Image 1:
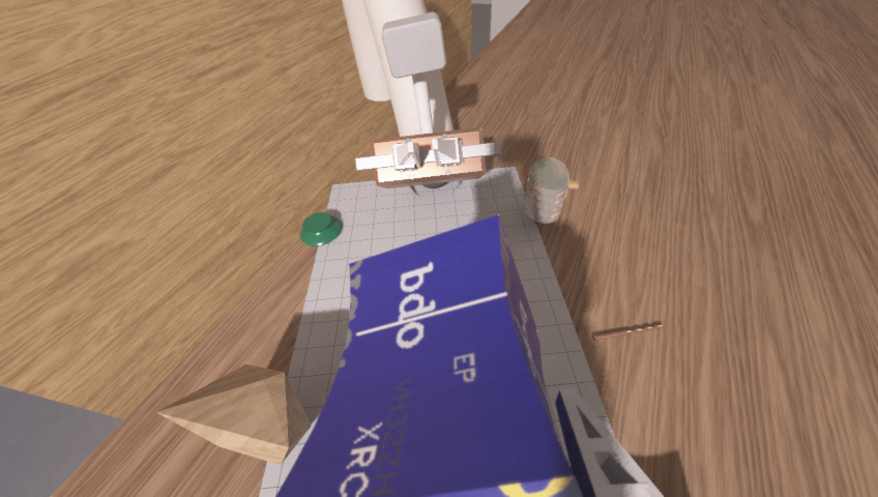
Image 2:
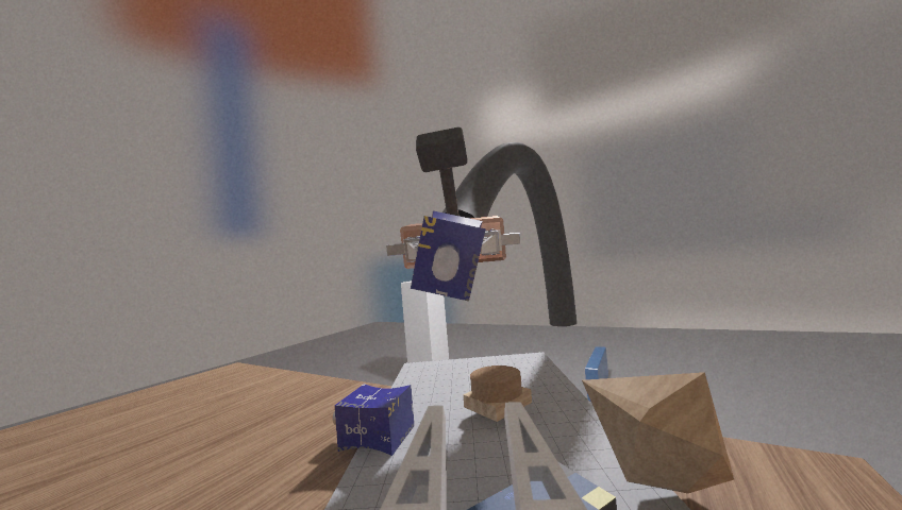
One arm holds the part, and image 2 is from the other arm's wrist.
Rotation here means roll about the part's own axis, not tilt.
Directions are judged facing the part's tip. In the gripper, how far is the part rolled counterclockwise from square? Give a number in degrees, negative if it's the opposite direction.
-18

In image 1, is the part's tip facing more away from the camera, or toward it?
away

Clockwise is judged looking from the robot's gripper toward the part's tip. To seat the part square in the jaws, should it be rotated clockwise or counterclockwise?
clockwise

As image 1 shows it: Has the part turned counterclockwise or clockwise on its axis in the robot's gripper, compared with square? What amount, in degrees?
18° counterclockwise

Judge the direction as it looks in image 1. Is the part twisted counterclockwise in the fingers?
yes
